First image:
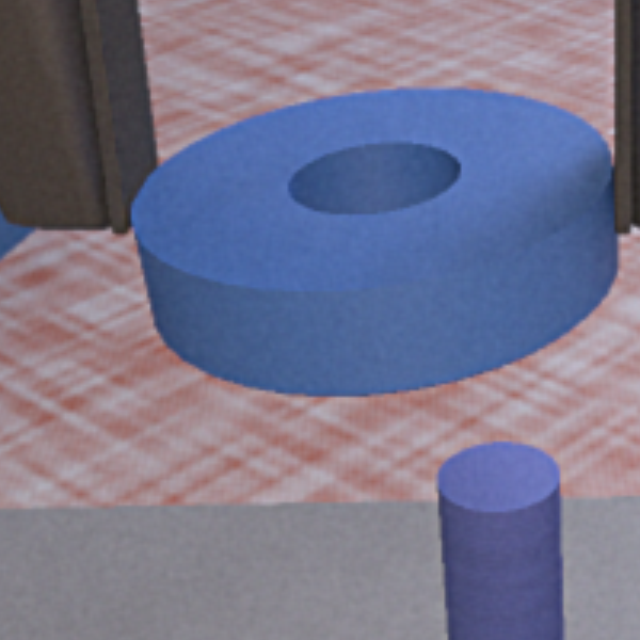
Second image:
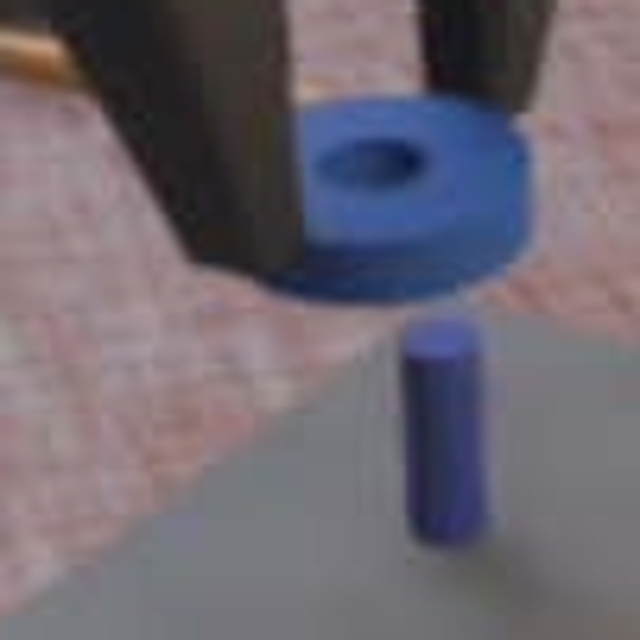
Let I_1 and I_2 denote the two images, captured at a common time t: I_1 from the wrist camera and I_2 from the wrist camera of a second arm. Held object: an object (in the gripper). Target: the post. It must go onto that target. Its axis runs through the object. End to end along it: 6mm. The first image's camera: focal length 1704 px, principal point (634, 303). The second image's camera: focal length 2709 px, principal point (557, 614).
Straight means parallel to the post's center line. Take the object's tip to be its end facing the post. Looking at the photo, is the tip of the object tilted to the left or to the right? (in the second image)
To the right.
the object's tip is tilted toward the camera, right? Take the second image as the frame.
no
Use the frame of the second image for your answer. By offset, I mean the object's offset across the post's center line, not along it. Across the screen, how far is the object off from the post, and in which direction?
5 mm to the left
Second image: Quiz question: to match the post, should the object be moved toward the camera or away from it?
Away from it
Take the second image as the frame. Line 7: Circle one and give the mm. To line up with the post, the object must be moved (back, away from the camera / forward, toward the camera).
Back, away from the camera, 4 mm
